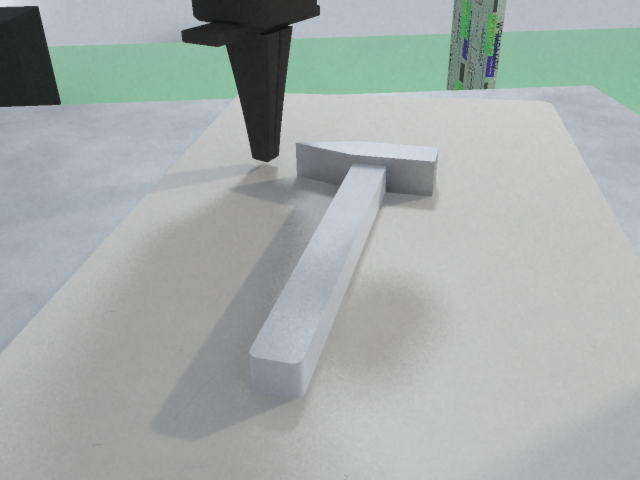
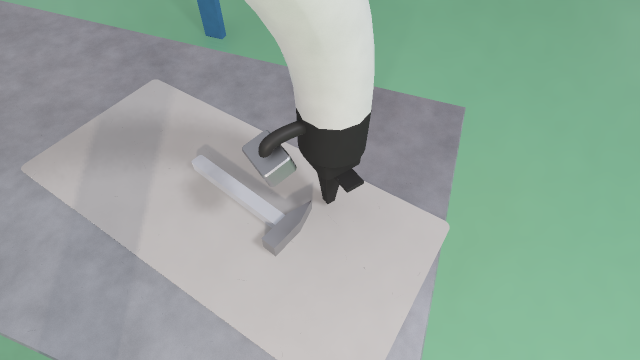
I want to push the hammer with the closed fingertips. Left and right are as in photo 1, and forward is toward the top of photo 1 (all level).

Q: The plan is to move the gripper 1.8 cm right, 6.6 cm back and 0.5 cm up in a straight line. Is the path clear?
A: Yes.
